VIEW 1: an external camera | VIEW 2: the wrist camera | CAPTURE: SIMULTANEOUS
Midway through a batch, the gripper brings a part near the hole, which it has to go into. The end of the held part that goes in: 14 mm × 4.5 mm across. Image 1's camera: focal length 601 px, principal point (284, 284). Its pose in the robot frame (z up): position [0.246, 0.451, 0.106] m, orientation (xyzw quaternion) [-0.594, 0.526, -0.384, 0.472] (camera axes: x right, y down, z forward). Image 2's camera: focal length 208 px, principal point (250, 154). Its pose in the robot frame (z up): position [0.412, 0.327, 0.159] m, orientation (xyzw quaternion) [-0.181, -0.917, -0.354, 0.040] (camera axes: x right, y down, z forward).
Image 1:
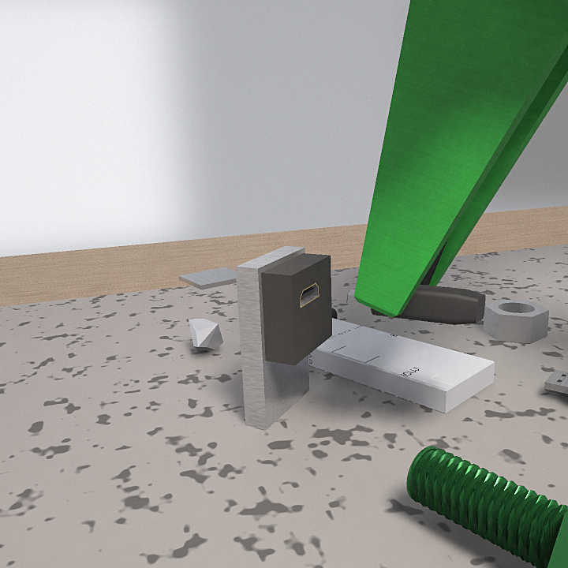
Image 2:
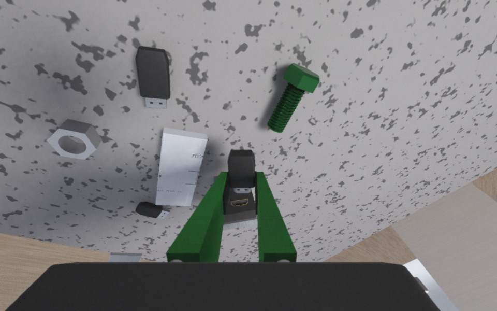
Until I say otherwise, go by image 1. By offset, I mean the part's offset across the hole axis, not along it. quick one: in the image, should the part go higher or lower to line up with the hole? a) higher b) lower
b
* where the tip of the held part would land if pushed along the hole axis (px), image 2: (242, 204)
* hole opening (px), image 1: (309, 294)

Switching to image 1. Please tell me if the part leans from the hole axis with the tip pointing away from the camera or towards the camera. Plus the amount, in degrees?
towards, 1°
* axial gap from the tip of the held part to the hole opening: 18 mm
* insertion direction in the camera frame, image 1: [-0.88, -0.09, 0.46]

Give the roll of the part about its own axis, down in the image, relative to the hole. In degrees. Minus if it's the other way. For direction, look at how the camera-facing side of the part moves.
-12
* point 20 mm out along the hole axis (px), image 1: (363, 300)
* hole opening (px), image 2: (239, 202)
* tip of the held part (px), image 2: (242, 191)

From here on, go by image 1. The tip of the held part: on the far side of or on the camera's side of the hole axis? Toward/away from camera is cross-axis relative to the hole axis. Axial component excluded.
camera's side

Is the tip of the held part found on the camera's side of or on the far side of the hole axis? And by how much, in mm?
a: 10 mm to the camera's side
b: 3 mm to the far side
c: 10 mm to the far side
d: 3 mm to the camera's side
d
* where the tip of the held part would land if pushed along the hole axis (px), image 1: (306, 289)
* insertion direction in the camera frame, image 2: [-0.02, 0.76, 0.64]
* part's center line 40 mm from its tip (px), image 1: (479, 308)
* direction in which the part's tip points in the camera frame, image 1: [-0.89, -0.09, 0.44]
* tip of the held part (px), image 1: (354, 294)
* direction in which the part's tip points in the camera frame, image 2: [0.00, 0.77, 0.64]
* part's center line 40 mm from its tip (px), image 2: (241, 153)
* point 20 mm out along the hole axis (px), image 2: (239, 187)
